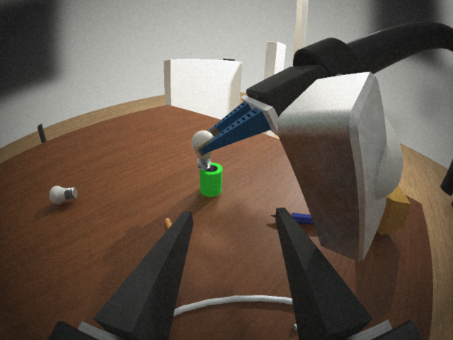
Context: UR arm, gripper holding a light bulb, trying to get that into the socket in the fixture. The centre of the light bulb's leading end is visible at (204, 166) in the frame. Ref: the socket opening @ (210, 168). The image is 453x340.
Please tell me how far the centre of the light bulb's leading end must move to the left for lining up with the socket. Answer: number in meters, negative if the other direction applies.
-0.0074
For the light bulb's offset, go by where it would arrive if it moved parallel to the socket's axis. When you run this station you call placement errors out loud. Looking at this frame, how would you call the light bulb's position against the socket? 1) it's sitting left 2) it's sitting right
1
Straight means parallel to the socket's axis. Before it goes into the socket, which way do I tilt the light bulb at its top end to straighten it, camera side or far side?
Far side
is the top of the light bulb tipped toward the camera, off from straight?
yes
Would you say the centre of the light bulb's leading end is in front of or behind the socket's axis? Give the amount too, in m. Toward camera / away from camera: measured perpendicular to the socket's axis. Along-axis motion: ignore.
In front, 0.0003 m
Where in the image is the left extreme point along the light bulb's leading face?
(197, 166)
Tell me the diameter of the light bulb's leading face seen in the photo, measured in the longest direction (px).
13 px
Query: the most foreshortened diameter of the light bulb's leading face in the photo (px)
7 px
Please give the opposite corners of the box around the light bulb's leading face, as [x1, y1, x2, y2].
[197, 162, 210, 170]
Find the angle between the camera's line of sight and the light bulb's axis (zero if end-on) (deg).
54°
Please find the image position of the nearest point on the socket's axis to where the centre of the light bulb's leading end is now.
(210, 166)
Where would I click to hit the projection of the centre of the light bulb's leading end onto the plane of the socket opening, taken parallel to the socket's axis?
(204, 168)
